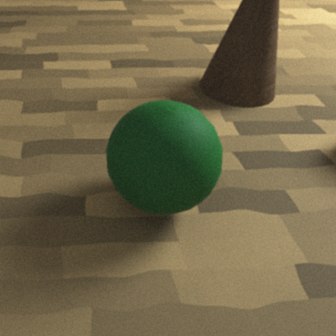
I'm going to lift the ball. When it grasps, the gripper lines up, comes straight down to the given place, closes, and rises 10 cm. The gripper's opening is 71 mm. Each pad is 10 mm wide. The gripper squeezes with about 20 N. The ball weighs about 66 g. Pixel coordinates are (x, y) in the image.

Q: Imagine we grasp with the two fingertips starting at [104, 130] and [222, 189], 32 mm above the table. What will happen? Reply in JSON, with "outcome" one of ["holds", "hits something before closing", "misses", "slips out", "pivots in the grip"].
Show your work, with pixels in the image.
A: Way in: clear.
The fingers overlap it by 27 mm from their tips.
Width at the pads: 58 mm
Once gripped, the pads press on it about 10° from head-on.
Weight: about 66 g
Center of mass: [162, 157], 5 mm horizontally from the middle of where it's gripped
The pads can hold that.
Answer: {"outcome": "holds"}
